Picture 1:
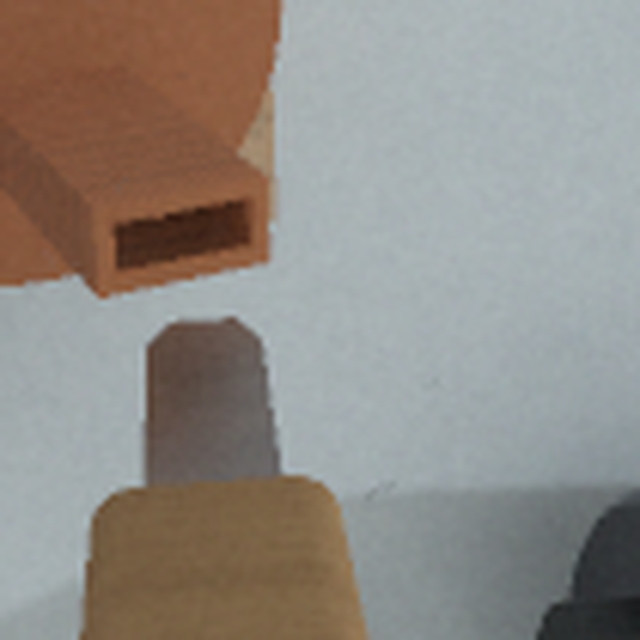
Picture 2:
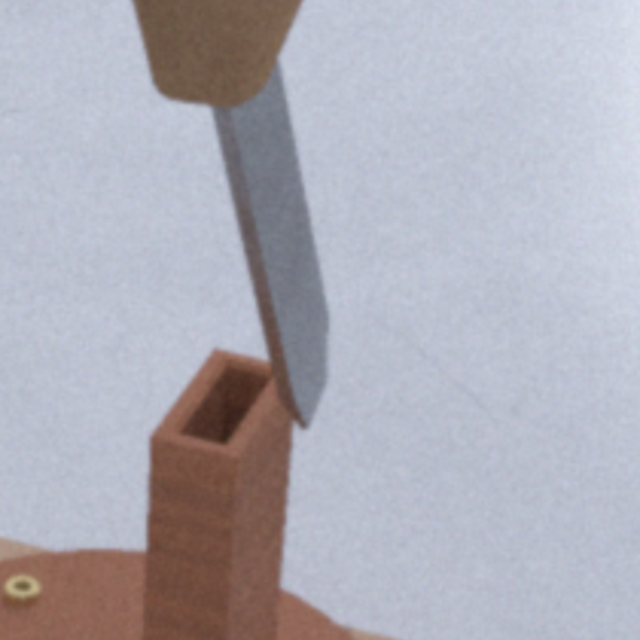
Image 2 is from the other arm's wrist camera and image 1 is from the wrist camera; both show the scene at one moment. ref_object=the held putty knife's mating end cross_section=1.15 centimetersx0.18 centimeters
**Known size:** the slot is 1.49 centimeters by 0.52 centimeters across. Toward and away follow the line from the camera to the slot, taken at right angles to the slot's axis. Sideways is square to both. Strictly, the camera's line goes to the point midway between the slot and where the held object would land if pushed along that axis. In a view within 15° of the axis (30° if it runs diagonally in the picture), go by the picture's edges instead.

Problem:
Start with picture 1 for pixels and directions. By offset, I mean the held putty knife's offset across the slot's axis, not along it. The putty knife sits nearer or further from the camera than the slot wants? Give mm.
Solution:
Further, 8 mm.

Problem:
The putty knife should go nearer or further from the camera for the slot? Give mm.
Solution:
Nearer, 8 mm.

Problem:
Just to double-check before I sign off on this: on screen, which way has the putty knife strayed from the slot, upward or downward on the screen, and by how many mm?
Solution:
Downward, 5 mm

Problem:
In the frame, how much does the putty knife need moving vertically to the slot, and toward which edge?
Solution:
5 mm, toward the top edge

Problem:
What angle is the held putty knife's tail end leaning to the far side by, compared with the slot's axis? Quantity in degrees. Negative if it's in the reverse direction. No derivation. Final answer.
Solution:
-18
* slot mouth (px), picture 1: (184, 237)
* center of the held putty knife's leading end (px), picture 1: (203, 324)
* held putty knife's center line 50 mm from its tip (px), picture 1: (217, 543)
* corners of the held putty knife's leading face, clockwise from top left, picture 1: (170, 322), (235, 317), (235, 326), (171, 330)
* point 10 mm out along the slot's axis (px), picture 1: (222, 272)
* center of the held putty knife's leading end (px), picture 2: (314, 404)
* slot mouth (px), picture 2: (226, 401)
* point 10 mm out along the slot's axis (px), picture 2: (231, 316)
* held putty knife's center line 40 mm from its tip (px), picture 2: (252, 116)
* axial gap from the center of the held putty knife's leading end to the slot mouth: 1 mm
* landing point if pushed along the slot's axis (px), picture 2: (313, 416)
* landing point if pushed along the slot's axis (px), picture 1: (198, 318)

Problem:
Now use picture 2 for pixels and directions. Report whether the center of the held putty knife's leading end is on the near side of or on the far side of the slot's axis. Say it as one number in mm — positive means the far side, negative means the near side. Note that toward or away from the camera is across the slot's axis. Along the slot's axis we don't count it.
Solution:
-2
